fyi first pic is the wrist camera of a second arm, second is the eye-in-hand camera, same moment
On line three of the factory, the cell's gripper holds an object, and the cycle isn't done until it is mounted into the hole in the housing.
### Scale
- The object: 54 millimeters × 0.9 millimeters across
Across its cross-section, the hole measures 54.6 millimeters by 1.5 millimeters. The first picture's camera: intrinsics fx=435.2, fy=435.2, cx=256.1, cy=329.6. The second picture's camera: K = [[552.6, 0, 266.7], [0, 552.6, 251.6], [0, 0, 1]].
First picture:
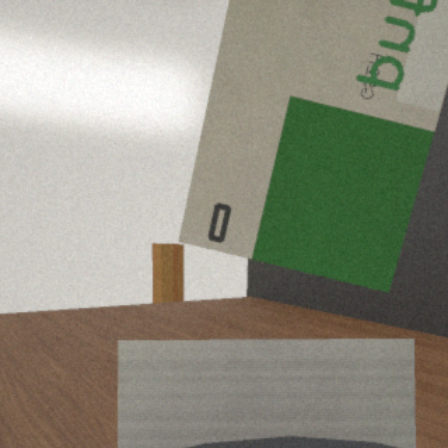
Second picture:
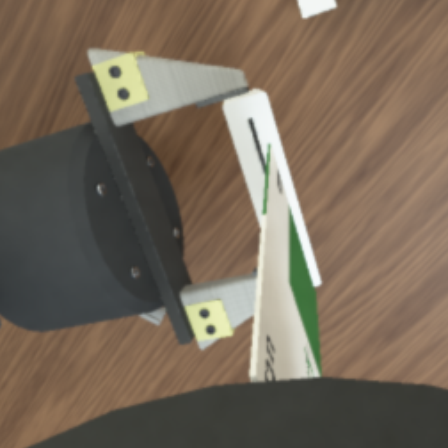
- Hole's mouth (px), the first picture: (265, 339)
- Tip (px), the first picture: (283, 267)
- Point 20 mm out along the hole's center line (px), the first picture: (265, 257)
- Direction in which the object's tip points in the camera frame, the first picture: [-0.23, 0.96, 0.14]
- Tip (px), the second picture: (294, 224)
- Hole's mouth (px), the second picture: (274, 199)
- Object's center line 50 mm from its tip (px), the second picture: (296, 339)
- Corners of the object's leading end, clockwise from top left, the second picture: (269, 147), (272, 146), (315, 289), (312, 290)
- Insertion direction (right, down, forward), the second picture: [-0.06, -0.31, 0.95]
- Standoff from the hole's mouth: 18.1 mm
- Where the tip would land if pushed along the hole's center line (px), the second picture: (288, 210)
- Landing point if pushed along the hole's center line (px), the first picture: (284, 339)
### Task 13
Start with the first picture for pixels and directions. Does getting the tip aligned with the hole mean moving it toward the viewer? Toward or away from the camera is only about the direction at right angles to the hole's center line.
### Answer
Yes
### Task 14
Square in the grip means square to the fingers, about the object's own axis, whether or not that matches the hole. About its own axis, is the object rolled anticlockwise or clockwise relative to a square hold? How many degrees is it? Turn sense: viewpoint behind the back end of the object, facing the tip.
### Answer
Anticlockwise, 15.3°
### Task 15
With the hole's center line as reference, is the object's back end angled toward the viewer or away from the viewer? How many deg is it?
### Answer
Toward, 9.2°
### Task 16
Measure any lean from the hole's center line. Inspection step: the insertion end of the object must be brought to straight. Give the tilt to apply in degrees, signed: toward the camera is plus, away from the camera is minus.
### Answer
9.2°
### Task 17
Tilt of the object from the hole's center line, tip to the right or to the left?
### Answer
Left
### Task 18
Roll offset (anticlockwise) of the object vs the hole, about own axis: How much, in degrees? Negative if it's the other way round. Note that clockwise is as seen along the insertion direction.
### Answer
-0.4
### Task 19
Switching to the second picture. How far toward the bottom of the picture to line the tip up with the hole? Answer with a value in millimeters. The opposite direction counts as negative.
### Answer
-3.6
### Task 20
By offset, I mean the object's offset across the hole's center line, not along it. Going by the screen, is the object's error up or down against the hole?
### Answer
The error is down on the screen.
